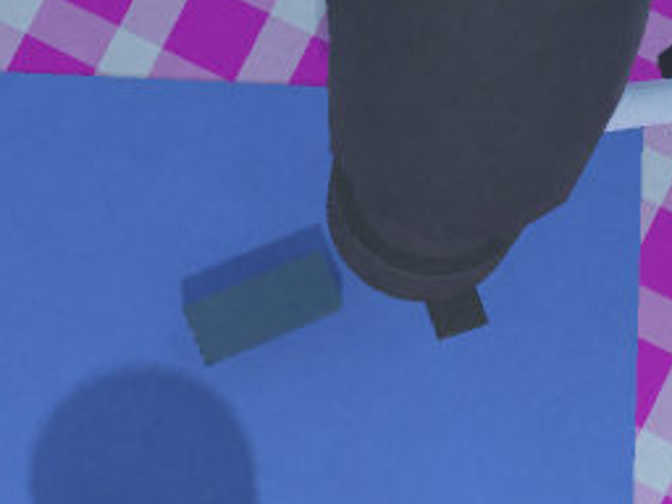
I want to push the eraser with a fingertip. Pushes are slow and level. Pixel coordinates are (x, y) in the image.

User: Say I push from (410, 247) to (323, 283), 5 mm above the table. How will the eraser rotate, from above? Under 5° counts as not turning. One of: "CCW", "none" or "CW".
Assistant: none
